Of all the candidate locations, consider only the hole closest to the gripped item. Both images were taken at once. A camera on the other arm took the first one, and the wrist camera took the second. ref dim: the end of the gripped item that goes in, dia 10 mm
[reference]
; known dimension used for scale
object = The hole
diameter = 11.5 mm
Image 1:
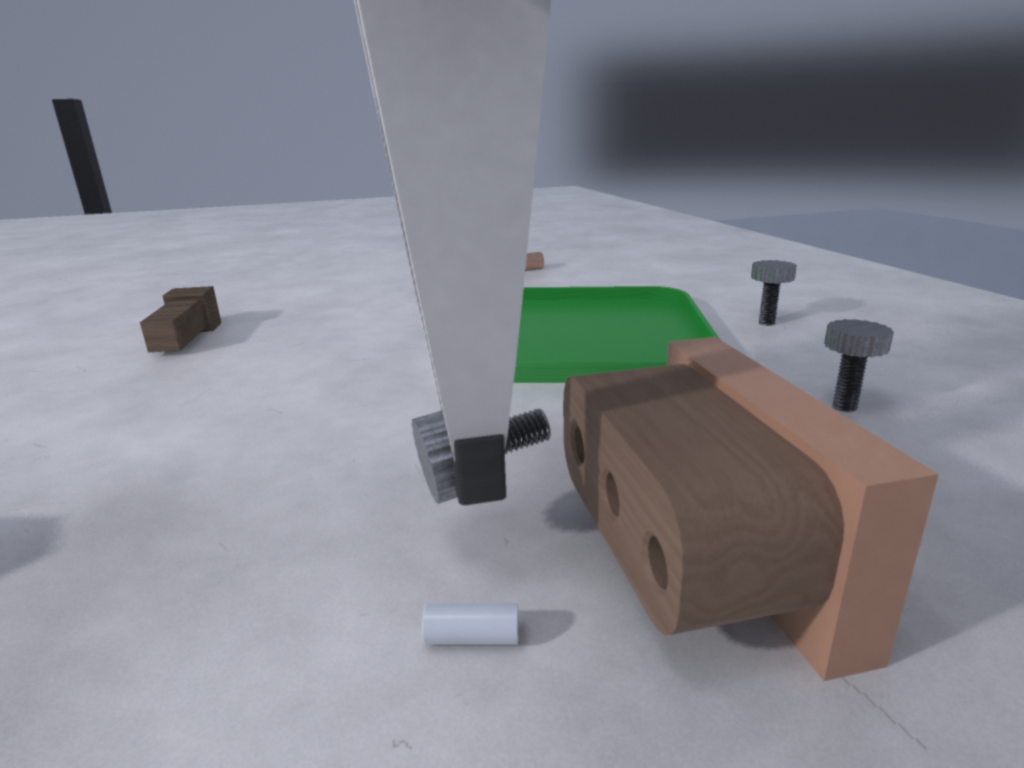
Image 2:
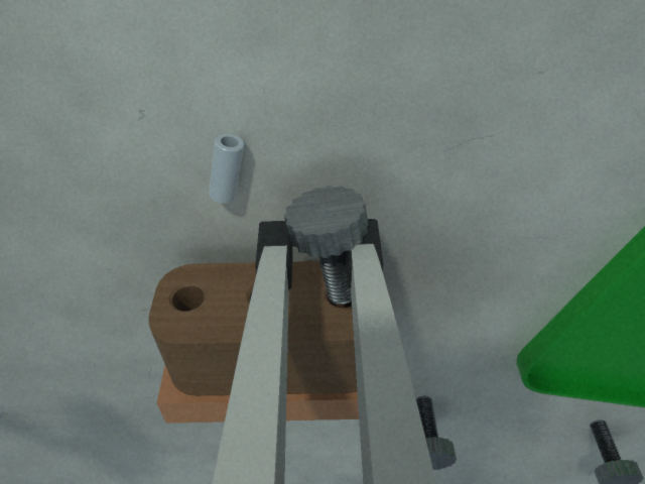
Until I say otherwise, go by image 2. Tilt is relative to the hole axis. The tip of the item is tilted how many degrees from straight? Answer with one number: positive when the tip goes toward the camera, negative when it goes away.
+6°
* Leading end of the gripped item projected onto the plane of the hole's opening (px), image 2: [341, 312]

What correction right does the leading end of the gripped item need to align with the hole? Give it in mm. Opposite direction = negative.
0
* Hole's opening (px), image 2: [342, 293]

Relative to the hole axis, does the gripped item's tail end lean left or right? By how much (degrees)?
10° left

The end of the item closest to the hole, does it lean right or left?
It leans right.
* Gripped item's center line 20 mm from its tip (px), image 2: [332, 249]
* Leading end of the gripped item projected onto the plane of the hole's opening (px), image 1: [578, 419]
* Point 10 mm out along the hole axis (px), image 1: [544, 449]
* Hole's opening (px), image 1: [577, 444]
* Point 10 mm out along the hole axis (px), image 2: [342, 275]
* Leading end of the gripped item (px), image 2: [342, 294]
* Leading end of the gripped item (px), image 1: [544, 424]
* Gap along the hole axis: 10 mm

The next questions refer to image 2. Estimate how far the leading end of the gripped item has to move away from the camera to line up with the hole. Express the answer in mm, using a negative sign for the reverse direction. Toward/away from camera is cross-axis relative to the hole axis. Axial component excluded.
9

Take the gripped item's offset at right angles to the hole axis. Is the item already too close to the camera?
Yes
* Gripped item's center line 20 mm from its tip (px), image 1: [478, 444]

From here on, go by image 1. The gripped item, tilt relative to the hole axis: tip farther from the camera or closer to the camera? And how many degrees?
5° farther

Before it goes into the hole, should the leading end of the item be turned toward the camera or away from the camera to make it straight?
toward

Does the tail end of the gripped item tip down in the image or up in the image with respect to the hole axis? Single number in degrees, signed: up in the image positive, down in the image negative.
-10

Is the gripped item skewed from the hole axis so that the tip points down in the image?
No
